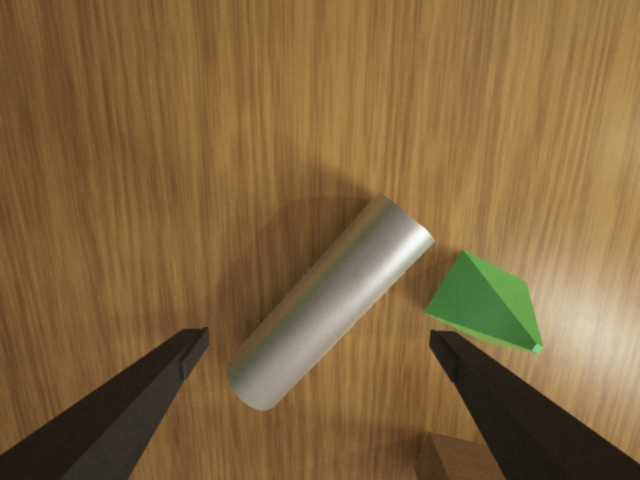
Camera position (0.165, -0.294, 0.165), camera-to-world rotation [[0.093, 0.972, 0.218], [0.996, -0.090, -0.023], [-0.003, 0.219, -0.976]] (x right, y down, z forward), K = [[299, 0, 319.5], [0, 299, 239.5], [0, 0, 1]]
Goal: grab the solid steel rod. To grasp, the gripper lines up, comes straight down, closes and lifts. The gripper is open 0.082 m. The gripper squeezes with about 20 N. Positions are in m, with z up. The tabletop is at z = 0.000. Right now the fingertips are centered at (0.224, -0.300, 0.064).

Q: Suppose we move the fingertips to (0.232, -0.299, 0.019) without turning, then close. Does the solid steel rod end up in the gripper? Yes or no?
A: No

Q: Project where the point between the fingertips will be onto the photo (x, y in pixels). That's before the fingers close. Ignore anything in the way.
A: (323, 303)
